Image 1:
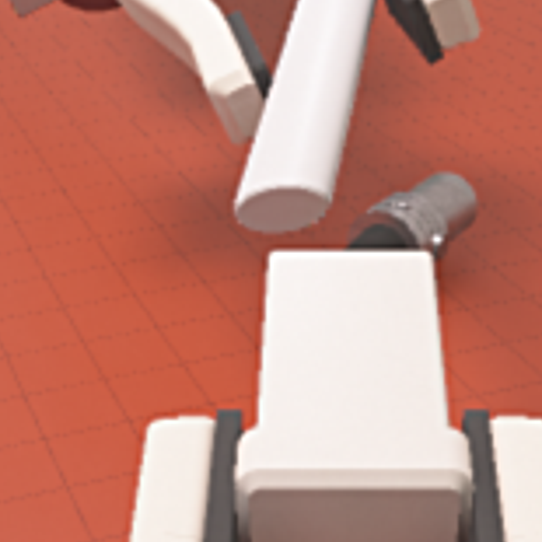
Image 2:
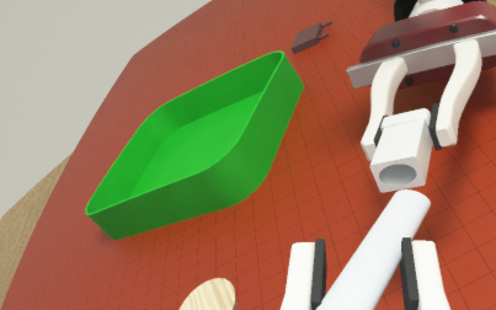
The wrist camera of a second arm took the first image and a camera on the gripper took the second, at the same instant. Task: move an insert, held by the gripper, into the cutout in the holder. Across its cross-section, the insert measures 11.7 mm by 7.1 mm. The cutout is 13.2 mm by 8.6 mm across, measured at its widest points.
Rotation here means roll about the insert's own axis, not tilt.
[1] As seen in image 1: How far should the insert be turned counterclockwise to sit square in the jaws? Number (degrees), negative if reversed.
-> -1
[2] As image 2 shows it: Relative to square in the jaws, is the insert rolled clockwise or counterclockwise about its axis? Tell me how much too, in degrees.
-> 1 degree clockwise
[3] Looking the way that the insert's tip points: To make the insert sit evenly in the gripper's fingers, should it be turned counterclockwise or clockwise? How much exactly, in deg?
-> 1 degree counterclockwise
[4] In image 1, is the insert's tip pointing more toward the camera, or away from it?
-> Toward
